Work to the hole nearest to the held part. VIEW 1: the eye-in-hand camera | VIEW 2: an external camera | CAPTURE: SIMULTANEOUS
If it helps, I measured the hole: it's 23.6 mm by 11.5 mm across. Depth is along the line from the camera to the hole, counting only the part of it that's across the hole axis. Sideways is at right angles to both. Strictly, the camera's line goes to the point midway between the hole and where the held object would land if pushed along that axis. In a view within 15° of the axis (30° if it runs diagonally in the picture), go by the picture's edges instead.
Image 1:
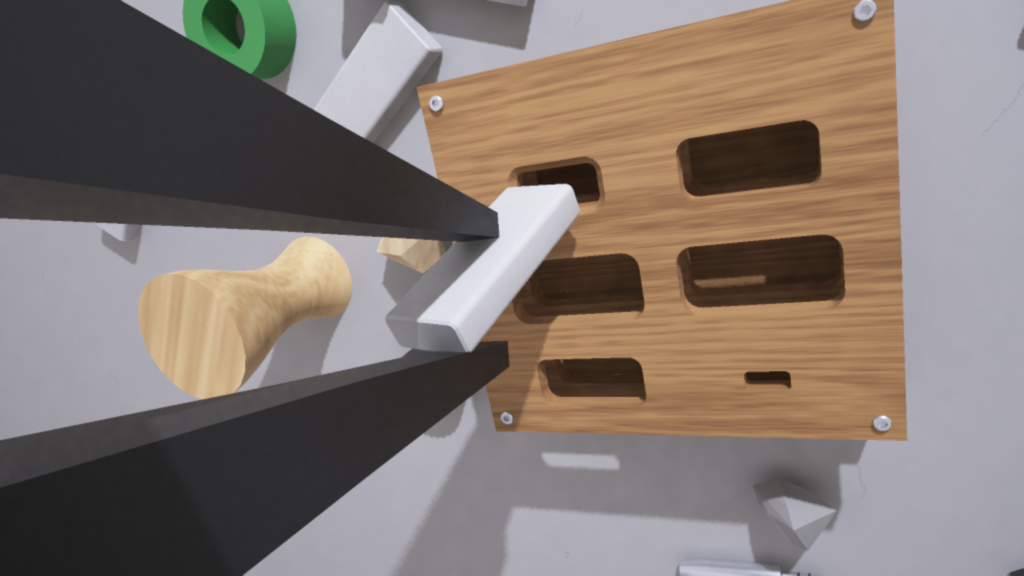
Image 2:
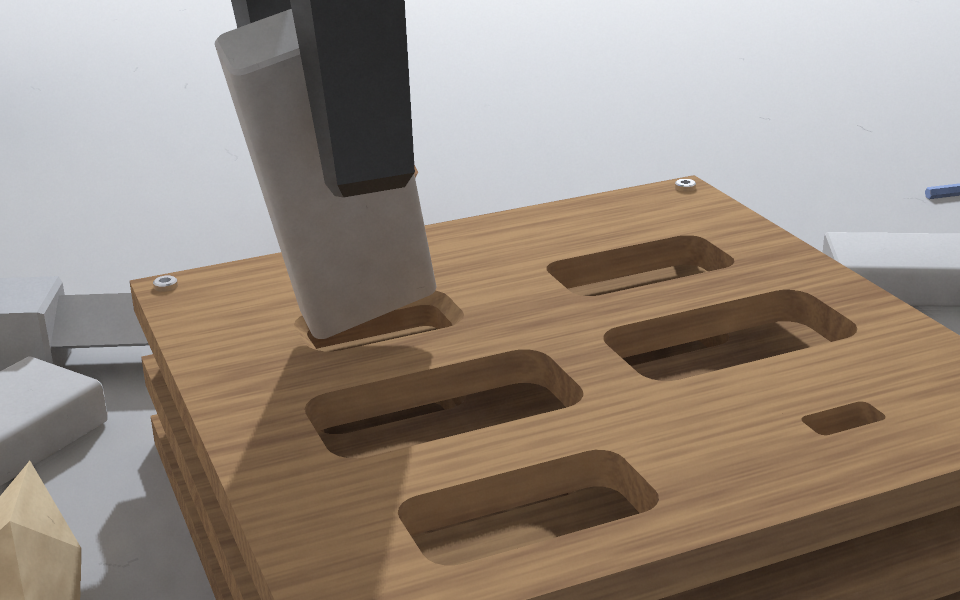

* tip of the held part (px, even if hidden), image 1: (542, 200)
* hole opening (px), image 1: (555, 189)
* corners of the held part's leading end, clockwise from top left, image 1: (506, 188), (570, 184), (580, 212), (517, 214)
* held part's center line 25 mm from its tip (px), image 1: (496, 254)
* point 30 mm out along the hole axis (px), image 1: (514, 214)
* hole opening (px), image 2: (379, 319)
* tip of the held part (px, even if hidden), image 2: (368, 299)
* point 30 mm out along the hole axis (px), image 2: (368, 150)
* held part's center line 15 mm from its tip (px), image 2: (352, 236)
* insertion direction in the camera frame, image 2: [0.02, 0.90, 0.44]
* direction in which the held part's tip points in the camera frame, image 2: [0.10, 0.65, 0.75]
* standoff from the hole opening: 0.50 cm
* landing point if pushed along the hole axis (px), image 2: (370, 325)
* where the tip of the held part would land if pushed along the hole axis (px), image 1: (548, 196)

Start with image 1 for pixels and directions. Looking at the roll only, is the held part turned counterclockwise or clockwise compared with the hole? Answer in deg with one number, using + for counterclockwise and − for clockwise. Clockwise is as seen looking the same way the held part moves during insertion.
0.0

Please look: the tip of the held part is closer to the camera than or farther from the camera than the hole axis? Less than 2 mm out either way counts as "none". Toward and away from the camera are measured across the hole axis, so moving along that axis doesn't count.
farther

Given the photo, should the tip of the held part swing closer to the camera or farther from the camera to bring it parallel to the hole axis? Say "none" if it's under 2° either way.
farther

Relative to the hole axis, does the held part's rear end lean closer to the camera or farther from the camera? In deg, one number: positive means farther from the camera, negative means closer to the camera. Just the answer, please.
+20.0

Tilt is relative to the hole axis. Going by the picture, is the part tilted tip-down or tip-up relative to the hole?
tip-up

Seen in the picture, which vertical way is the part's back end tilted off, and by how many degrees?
Down, 12.4°

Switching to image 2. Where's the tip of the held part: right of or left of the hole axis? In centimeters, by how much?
0.16 cm left

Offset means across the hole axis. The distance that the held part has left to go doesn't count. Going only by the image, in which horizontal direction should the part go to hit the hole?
Rightward
